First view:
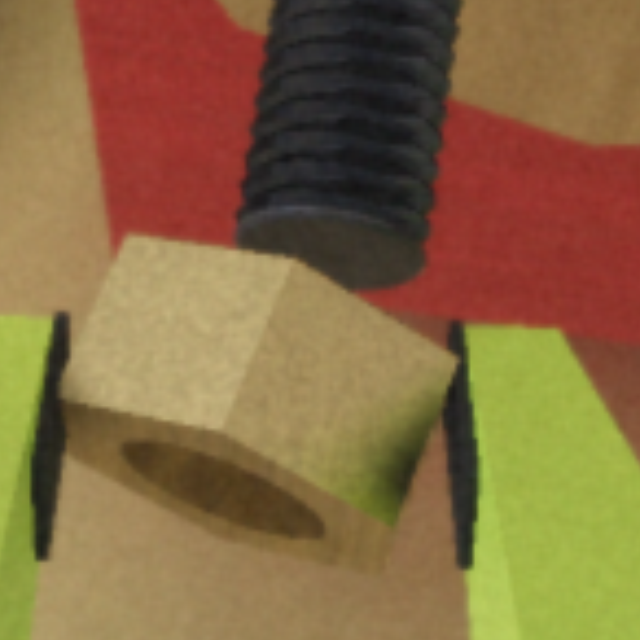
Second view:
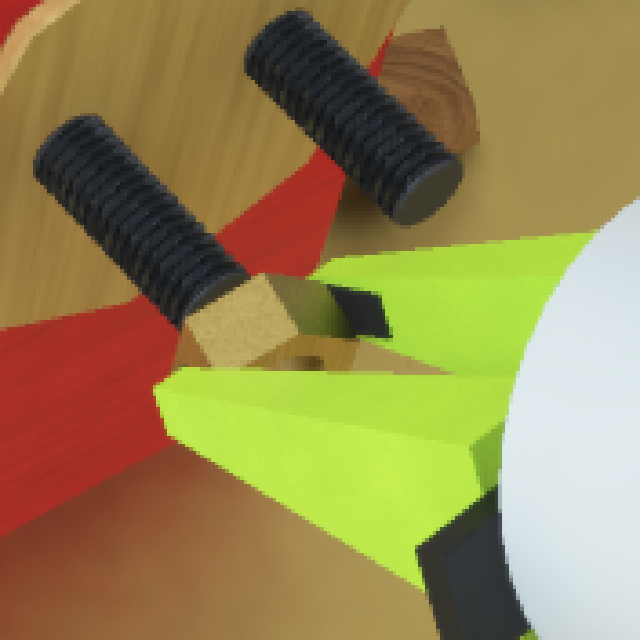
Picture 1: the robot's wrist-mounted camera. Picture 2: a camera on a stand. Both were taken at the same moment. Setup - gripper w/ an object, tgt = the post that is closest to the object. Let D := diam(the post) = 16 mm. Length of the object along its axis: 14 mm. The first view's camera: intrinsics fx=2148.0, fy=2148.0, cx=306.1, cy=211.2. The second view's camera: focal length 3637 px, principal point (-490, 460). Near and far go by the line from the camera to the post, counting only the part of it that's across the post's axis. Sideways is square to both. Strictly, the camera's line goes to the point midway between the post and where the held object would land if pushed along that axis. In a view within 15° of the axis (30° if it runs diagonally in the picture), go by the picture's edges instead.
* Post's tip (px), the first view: (328, 256)
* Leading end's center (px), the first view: (290, 327)
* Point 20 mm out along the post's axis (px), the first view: (292, 501)
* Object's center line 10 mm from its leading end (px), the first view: (240, 446)
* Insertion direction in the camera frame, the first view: [0.14, -0.91, 0.39]
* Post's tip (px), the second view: (218, 307)
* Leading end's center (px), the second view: (245, 326)
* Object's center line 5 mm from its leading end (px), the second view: (258, 348)
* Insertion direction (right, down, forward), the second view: [-0.54, -0.69, 0.48]
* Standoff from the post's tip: 8.1 mm
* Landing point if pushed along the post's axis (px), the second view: (214, 294)
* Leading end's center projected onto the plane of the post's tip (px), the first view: (305, 229)
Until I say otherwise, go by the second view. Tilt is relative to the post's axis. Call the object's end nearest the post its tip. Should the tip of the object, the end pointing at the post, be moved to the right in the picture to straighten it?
No
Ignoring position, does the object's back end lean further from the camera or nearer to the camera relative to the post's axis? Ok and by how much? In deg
Nearer, 7°
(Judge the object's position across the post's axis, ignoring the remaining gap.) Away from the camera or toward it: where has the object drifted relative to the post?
Toward it
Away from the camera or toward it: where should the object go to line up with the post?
Away from it
